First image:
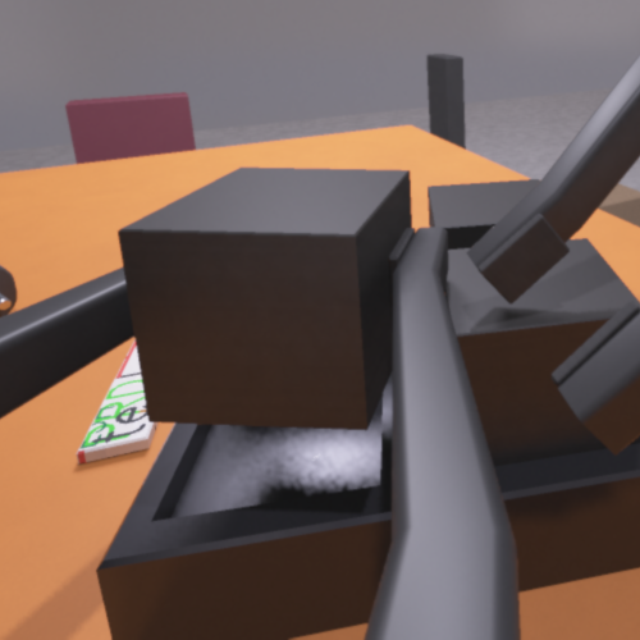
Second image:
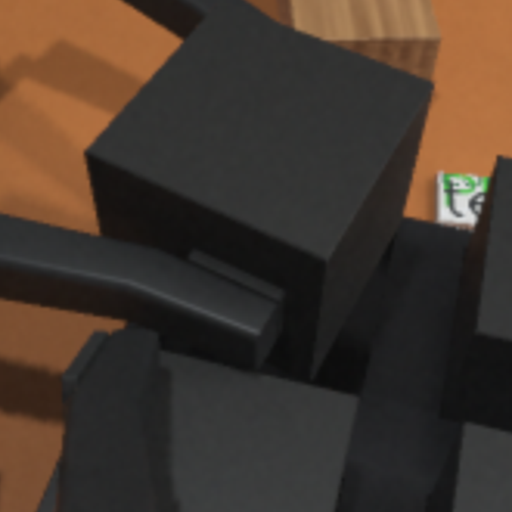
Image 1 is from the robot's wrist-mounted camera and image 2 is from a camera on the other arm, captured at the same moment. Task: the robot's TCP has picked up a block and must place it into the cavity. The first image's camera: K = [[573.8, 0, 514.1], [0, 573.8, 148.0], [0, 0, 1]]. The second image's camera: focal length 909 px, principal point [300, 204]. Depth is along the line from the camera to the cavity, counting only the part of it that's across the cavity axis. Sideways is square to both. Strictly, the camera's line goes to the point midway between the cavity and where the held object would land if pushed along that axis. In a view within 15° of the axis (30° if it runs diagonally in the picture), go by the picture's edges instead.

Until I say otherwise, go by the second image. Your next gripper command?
Turn the block 13.9° counterclockwise, as seen from its back end. Move the block 5 mm right and 5 mm farther from the camera. Then push it straight in.
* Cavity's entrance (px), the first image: [288, 427]
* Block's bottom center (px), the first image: [302, 361]
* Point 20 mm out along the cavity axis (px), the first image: [280, 355]
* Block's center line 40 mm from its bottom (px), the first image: [287, 197]
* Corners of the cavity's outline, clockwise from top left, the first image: [217, 382], [384, 362], [379, 485], [150, 521]
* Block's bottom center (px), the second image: [262, 252]
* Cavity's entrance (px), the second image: [281, 288]
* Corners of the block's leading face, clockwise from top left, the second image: [223, 142], [402, 219], [309, 385], [110, 287]
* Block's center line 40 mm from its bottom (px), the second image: [267, 117]
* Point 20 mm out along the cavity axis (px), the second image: [285, 234]
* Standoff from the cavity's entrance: 20 mm
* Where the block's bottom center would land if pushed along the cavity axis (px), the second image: [260, 304]
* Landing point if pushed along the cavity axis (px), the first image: [310, 434]
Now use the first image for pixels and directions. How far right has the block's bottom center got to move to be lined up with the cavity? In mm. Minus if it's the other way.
-5
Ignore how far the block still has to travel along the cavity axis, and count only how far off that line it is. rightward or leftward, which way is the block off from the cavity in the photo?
rightward
